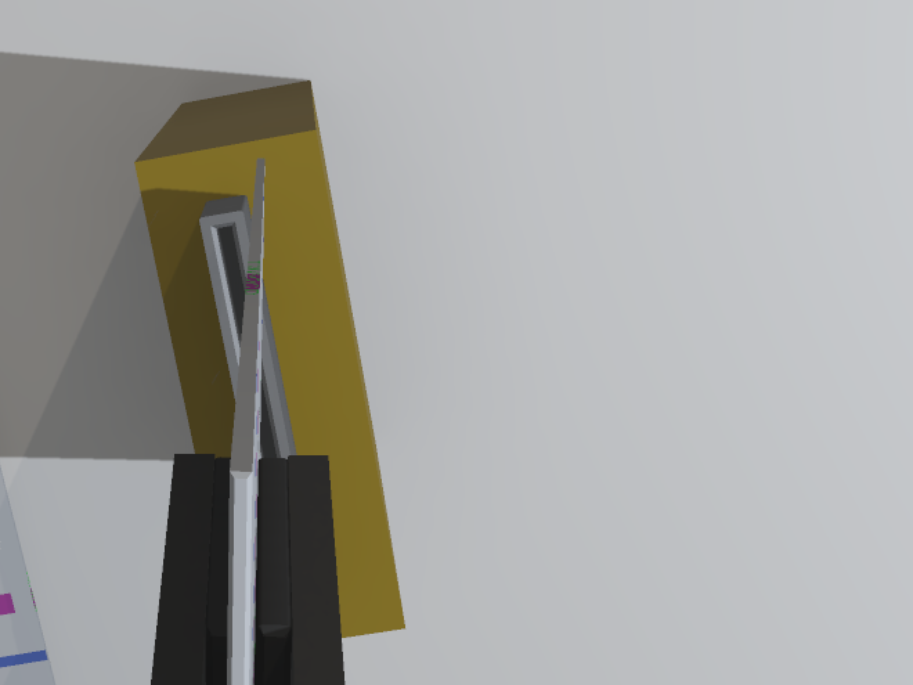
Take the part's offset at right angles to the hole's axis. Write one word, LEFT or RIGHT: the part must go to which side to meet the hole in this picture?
RIGHT
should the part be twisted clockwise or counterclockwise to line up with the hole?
counterclockwise
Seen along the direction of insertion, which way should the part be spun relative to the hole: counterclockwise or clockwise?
It should be spun counterclockwise.
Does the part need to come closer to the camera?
No.
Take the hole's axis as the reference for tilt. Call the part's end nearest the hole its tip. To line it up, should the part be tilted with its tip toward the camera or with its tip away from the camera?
Tilt it 2° with its tip toward the camera.
